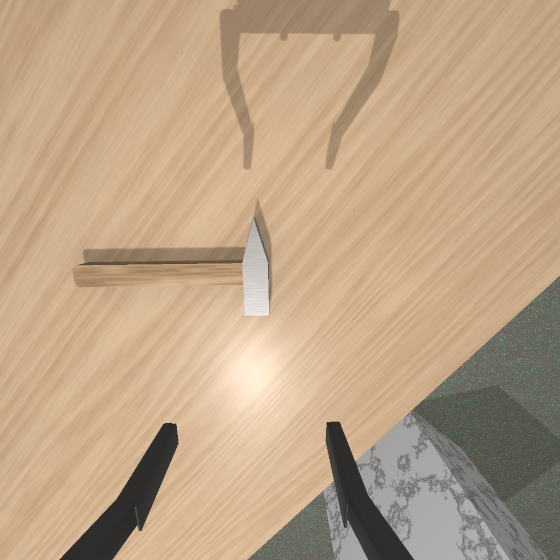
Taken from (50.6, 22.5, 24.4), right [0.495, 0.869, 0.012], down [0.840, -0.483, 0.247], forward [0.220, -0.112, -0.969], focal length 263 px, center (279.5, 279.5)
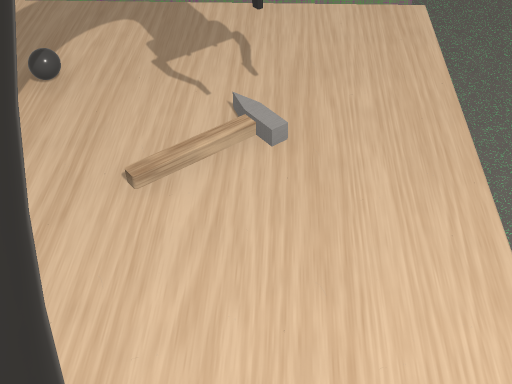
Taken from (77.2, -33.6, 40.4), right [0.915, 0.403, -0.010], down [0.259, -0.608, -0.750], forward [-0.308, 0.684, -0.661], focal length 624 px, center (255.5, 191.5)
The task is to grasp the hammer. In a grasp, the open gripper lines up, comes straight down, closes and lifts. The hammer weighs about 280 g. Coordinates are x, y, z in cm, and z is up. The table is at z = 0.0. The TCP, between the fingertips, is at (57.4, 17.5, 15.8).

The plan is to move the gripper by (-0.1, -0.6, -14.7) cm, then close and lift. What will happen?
It's held firmly, and lifts cleanly.

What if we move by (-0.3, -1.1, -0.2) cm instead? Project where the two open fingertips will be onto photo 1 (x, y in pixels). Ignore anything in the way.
(153, 435) and (298, 434)

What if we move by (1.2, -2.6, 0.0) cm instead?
(142, 480) and (283, 478)

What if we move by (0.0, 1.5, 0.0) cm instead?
(210, 416) and (360, 415)

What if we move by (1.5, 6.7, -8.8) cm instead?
(314, 306) and (397, 306)
